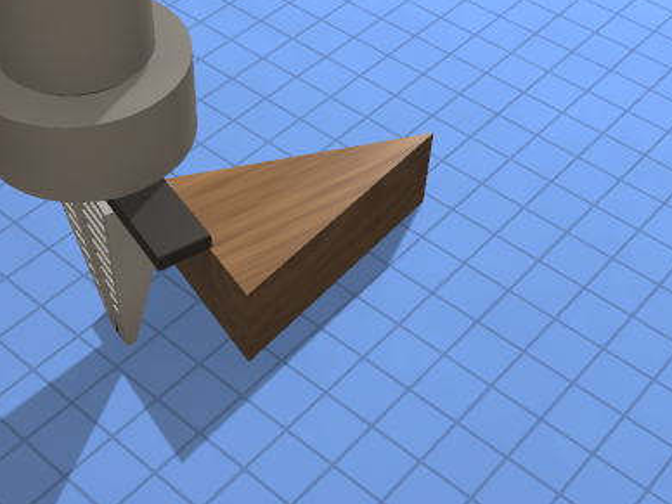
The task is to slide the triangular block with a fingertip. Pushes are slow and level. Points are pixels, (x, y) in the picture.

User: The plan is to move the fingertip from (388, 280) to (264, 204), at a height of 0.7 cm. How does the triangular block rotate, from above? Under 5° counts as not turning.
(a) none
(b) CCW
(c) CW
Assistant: b
